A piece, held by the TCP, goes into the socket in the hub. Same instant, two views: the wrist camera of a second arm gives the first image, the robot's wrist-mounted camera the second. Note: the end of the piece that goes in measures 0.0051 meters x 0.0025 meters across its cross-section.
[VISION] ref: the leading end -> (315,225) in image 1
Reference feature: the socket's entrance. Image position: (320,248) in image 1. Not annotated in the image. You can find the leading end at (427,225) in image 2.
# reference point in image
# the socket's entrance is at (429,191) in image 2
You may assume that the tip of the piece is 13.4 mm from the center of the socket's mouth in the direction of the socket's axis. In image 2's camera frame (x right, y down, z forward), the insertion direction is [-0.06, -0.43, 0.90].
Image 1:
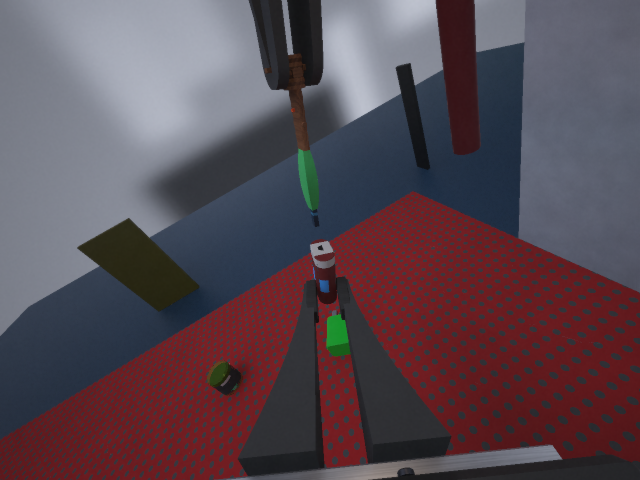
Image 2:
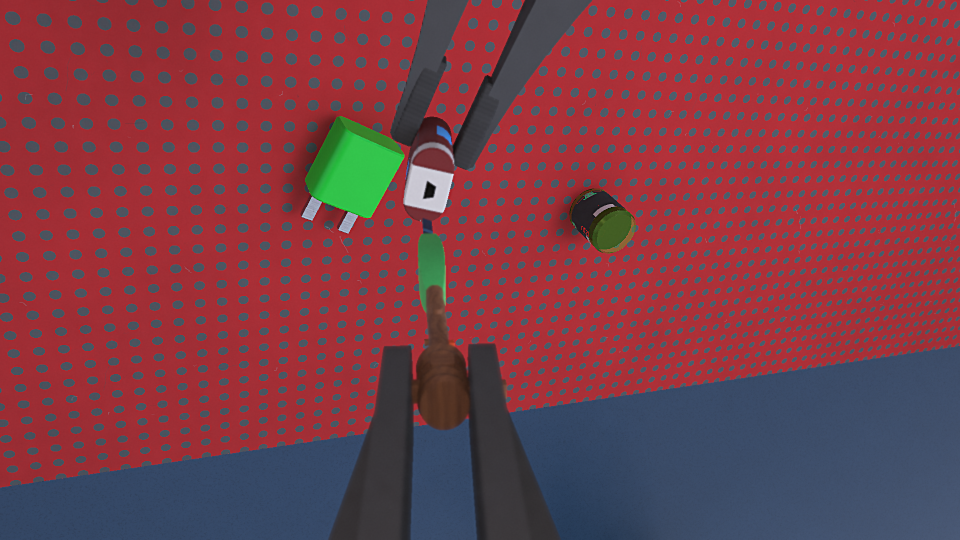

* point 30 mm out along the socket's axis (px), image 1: (316,204)
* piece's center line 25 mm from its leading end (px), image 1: (309,186)
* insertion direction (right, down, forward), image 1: [0.08, 0.82, 0.57]
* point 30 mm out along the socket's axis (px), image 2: (429,229)
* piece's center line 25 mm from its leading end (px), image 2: (430,264)
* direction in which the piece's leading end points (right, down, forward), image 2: [-0.10, -0.43, 0.90]
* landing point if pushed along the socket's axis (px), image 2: (427,208)
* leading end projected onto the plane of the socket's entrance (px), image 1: (317,243)

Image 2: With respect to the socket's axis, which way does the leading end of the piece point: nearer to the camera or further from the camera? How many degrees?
1° nearer

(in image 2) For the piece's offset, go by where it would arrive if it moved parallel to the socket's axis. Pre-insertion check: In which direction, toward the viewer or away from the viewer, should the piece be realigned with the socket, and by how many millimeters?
Toward the viewer, 5.6 mm

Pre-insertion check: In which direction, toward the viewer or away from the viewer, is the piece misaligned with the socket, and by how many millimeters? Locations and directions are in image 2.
Away from the viewer, 5.6 mm

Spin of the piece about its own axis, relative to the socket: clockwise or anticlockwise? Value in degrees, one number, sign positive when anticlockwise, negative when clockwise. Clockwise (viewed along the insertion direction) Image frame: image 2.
14

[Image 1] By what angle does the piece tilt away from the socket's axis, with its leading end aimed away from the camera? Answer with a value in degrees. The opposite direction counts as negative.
0
